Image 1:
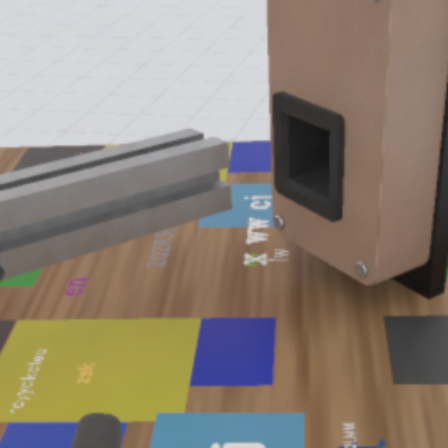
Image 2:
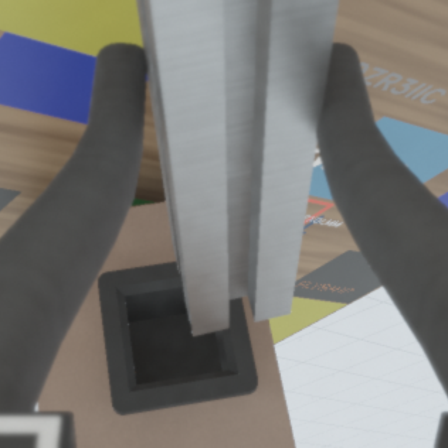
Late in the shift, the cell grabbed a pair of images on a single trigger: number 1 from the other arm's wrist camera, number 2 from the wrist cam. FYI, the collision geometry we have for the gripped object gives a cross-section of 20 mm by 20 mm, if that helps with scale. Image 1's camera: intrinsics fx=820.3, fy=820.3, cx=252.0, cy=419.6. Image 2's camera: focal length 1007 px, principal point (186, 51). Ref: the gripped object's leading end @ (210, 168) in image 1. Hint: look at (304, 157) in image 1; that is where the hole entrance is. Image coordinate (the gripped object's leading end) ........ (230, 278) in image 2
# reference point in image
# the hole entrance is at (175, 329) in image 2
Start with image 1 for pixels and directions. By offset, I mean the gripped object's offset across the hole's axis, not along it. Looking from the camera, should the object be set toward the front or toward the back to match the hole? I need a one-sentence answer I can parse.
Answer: It should be set toward the front.
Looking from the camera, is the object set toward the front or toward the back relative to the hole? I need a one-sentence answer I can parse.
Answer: It is set toward the back.
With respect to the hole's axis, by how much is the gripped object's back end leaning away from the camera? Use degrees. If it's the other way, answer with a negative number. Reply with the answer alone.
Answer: -4
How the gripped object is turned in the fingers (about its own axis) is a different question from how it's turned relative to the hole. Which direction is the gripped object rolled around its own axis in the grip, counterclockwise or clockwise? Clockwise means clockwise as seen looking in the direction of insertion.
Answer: Counterclockwise
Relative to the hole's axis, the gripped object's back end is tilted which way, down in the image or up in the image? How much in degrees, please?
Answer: Up, 1°
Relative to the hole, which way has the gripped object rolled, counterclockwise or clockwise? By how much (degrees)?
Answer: Counterclockwise, 3°
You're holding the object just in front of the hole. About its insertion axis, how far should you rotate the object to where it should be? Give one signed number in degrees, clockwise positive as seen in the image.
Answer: +3°
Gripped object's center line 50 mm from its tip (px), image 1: (61, 209)
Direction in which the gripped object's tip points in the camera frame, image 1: [0.79, -0.37, 0.48]
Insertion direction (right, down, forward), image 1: [0.82, -0.38, 0.42]
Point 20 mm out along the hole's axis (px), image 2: (174, 297)
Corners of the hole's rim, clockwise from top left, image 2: (124, 293), (212, 279), (229, 367), (136, 382)
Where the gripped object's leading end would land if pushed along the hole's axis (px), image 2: (225, 322)
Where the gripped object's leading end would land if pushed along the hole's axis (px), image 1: (282, 146)
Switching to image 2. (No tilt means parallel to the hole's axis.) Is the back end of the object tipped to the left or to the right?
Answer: left
